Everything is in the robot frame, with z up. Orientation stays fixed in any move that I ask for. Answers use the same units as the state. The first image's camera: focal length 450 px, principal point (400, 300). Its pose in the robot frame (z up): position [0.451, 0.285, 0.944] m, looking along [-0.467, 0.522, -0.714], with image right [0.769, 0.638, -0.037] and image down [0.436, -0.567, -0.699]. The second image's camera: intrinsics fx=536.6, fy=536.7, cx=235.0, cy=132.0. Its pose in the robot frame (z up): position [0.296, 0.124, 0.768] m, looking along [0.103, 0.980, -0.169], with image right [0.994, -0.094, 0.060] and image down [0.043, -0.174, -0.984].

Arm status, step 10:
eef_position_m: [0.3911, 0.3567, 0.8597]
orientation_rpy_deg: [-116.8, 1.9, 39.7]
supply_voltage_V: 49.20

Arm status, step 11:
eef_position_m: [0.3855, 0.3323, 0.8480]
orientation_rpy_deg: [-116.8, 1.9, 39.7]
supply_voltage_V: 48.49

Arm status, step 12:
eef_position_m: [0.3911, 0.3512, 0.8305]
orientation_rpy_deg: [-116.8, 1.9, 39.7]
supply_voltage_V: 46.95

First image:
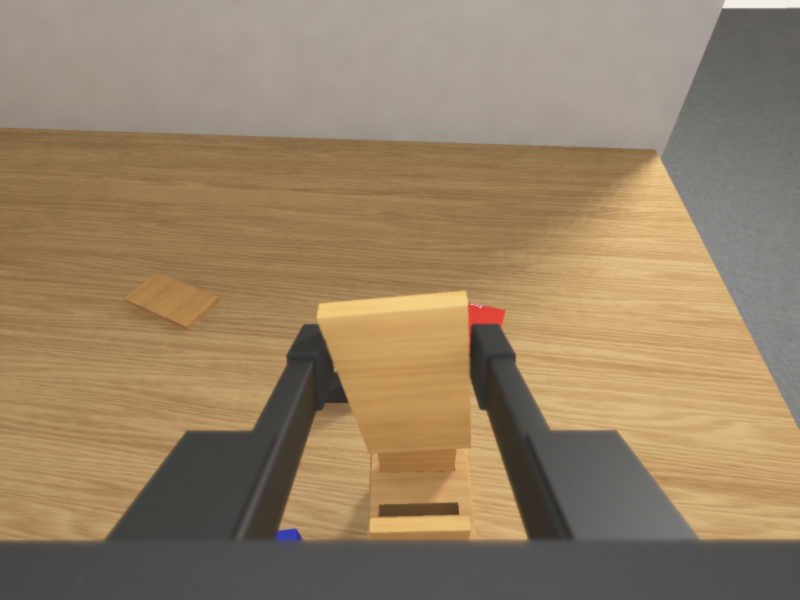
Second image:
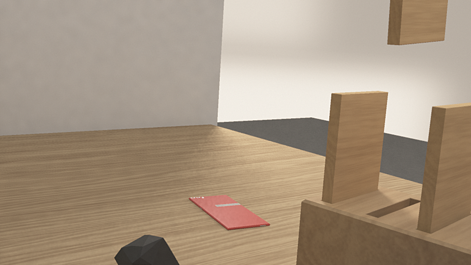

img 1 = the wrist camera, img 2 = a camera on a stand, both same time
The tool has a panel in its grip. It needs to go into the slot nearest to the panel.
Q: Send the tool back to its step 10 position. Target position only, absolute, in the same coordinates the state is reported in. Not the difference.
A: [0.3911, 0.3567, 0.8597]
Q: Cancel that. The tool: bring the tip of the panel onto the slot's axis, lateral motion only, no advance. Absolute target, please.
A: [0.3898, 0.3515, 0.8305]
